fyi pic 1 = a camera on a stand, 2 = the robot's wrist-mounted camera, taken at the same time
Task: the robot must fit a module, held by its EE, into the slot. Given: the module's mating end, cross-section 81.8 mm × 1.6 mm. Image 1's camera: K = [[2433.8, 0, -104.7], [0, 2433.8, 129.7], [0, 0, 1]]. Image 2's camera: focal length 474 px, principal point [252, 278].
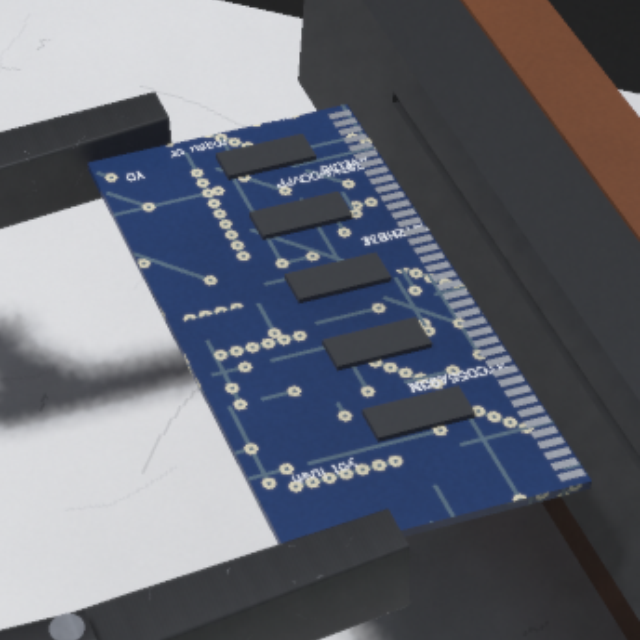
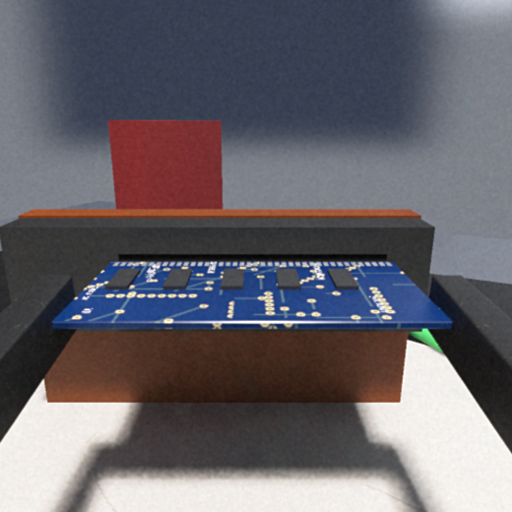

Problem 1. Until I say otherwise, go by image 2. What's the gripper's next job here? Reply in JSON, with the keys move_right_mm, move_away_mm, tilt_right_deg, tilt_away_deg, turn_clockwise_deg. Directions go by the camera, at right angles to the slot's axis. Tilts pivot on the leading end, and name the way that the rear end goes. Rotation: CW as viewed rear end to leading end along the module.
{"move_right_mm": 0.1, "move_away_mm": 0.2, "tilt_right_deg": 0, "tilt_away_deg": 0, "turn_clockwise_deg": 0}
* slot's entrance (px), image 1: [509, 270]
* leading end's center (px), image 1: [459, 280]
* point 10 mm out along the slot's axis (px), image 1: [446, 285]
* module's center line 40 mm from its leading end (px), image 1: [203, 342]
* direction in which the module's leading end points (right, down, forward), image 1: [0.96, -0.21, 0.17]
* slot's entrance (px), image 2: [252, 257]
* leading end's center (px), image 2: [252, 264]
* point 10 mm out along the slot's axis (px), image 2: [252, 267]
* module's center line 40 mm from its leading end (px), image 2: [252, 318]
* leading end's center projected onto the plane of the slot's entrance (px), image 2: [252, 257]
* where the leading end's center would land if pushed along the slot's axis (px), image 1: [508, 268]
